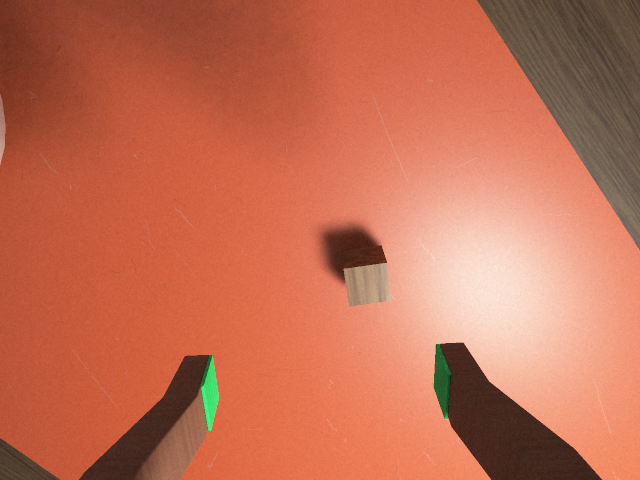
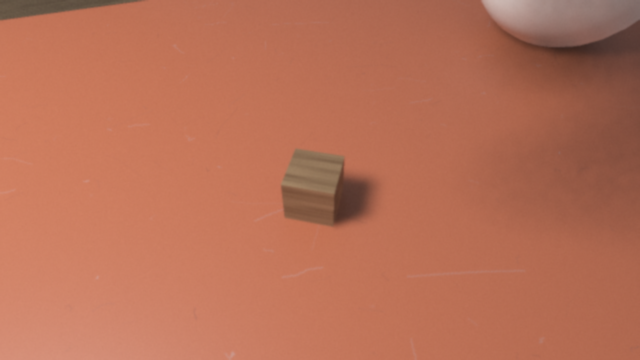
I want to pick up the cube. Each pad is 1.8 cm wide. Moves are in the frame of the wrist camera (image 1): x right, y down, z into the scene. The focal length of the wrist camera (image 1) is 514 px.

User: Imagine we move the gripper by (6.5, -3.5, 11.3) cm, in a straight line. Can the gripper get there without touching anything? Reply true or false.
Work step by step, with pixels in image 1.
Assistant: Path of the gripper's tip: (325, 371) to (439, 256)
Height above the table: 10.6 cm to -1.0 cm
After 9.9 cm, a finger hits the cube at (343, 268).
Answer: false

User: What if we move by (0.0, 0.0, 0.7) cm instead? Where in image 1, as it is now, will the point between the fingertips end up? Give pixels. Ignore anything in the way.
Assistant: (324, 366)
